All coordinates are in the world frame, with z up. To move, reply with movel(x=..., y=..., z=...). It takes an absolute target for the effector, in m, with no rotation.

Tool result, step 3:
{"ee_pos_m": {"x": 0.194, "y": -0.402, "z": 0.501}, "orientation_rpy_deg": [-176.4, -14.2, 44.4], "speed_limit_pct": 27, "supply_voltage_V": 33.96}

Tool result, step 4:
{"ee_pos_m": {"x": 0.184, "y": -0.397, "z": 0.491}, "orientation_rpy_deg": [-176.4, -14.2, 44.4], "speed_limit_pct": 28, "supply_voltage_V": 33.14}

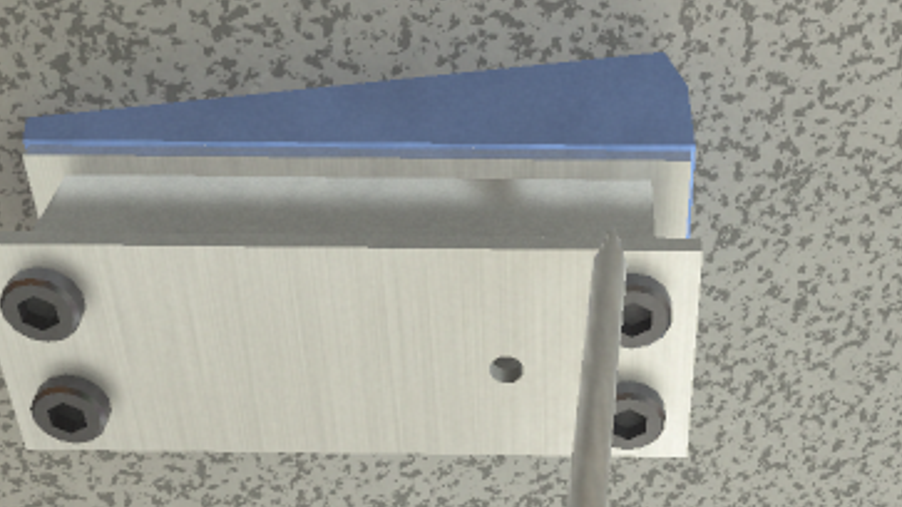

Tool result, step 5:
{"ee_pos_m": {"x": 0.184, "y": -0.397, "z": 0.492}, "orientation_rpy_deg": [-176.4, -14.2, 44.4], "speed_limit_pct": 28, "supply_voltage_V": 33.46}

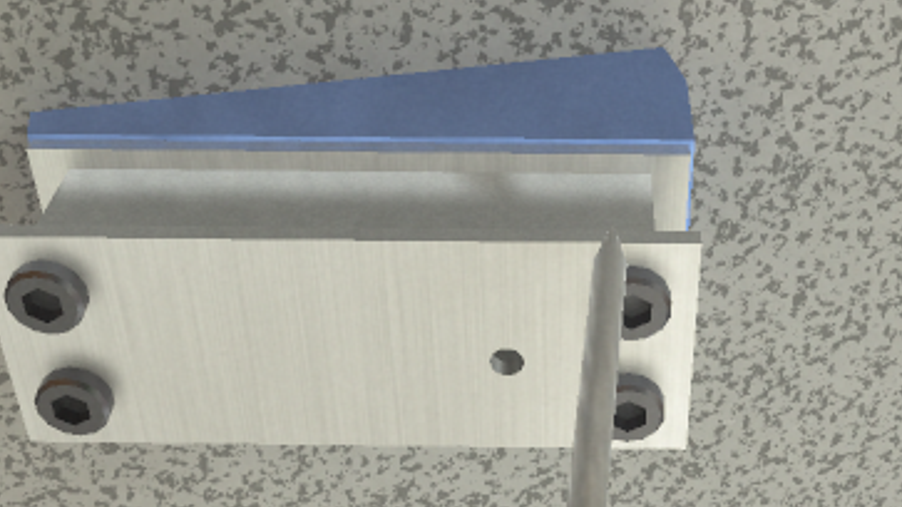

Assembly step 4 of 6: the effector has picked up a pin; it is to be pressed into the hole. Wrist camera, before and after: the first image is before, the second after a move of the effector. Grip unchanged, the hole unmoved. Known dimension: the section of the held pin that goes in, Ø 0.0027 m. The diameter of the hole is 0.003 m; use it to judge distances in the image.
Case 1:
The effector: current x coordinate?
0.184
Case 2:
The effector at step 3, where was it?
{"x": 0.194, "y": -0.402, "z": 0.501}
